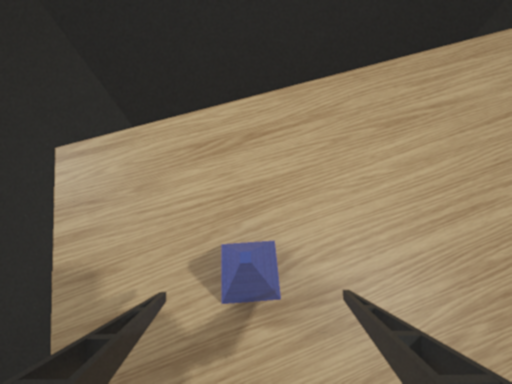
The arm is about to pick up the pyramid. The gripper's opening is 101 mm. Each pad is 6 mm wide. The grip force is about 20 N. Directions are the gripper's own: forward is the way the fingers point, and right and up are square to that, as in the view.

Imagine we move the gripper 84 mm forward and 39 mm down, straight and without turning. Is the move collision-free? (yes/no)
no

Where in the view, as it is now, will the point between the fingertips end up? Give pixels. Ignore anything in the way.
[255, 294]

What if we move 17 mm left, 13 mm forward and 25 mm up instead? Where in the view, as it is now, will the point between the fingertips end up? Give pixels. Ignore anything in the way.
[228, 246]

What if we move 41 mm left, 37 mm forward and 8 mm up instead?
[199, 262]

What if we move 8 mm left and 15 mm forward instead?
[242, 284]

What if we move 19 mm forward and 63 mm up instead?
[253, 185]
